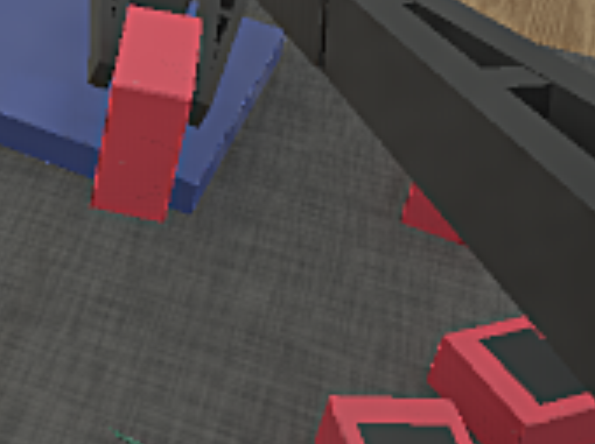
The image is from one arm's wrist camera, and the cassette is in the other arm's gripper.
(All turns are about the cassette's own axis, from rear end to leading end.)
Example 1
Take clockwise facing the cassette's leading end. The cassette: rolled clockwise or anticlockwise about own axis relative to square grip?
Anticlockwise
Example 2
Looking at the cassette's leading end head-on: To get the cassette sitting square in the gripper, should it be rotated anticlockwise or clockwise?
Clockwise
